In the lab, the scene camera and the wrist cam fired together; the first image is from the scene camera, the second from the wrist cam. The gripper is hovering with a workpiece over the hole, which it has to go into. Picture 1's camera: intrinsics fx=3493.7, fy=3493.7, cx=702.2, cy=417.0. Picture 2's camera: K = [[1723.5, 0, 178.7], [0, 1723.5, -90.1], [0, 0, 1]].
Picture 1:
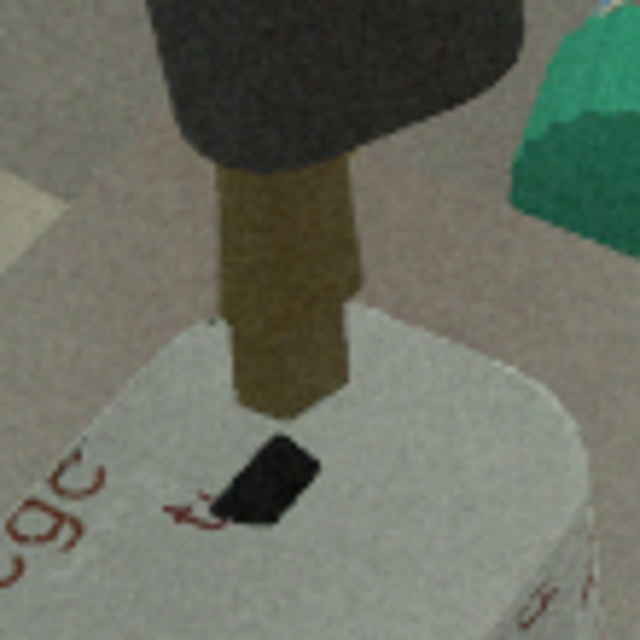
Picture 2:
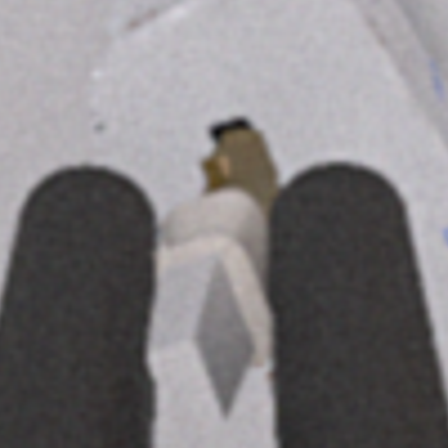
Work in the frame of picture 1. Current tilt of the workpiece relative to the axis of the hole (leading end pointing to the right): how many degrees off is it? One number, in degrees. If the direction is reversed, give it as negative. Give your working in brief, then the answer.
Leading end at (297, 389)
10 mm back along its center line: (290, 273)
If it were straight, that would be at (279, 285)
The difference has a component of 13.3 px to the right
At about 15.53 px/mm, that's 13.3 / 15.53 = 0.9 mm
Its back end leans asin(0.9 / 10) = 5° that way, so its leading end points to the left
Final answer: -5
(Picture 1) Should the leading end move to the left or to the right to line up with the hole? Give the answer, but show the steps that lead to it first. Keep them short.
Leading end at (297, 389), hole at (269, 484)
Gap along the axis ≈ 9.5 mm
Pushed straight in, it lands at (314, 482)
Its miss has a component of 45.1 px to the right
Scale that way ≈ 14.63 px/mm
Offset = 45.1 / 14.63 = 3.1 mm
Final answer: left
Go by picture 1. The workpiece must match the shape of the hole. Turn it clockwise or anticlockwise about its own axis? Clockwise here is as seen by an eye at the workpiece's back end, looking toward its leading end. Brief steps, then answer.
Across its leading end, its midline runs from (254, 417) to (340, 362)
Matched to the hole, that would run from (263, 422) to (331, 357)
So it's rolled about 11° clockwise
Final answer: anticlockwise
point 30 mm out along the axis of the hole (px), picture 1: (207, 171)
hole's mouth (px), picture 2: (242, 147)
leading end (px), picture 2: (253, 159)
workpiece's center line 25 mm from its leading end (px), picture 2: (229, 240)
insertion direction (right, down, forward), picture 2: [0.05, -0.28, 0.96]
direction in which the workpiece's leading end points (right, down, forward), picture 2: [0.13, -0.17, 0.98]
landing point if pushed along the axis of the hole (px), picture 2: (254, 125)
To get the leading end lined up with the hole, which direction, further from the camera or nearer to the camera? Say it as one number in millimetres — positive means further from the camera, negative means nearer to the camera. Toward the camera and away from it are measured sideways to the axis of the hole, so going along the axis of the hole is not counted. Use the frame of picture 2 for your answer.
2.9
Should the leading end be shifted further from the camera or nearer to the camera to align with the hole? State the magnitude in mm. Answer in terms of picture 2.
2.9 mm further
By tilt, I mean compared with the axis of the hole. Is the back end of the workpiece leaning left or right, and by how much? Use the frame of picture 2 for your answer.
Left, 5°
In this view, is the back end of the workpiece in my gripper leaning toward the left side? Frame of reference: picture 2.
Yes
